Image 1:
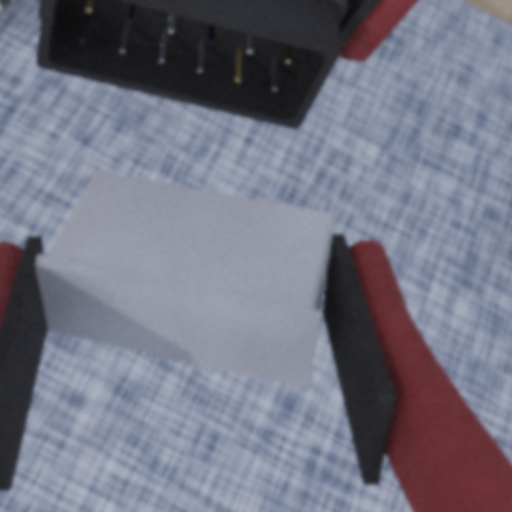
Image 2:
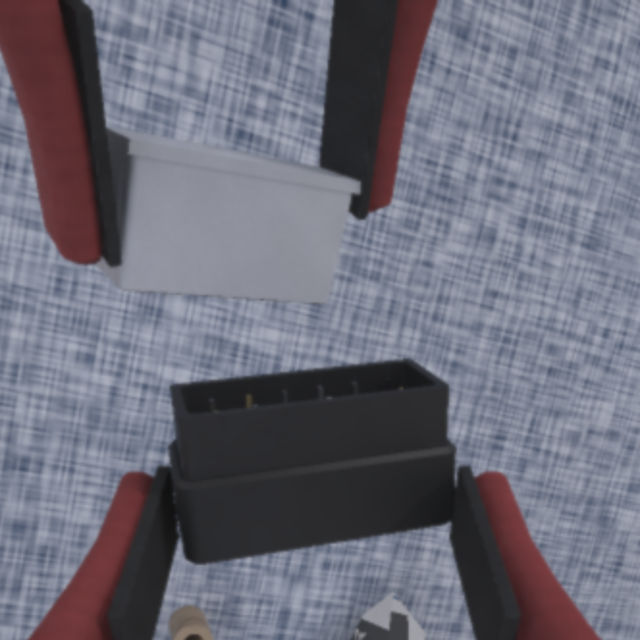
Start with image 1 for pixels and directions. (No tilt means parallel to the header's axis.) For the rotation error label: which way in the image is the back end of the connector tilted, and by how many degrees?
Left, 12°
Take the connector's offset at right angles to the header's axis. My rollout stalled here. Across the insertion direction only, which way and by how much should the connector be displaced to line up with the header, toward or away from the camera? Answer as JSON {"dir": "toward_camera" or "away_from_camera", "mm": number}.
{"dir": "toward_camera", "mm": 22.2}
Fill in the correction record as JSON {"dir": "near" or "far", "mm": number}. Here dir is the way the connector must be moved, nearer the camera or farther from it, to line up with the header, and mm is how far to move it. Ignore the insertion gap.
{"dir": "near", "mm": 22.2}
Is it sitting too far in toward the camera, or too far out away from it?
Too far out away from it
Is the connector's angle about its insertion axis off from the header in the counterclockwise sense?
Yes.
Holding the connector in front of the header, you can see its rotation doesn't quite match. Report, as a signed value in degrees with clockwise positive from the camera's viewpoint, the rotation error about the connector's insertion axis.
-17 degrees
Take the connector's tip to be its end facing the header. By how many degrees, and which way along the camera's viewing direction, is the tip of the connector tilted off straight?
9° away from the camera
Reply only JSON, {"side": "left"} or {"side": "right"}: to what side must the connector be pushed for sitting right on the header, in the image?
{"side": "left"}
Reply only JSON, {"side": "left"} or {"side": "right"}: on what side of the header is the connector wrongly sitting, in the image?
{"side": "right"}
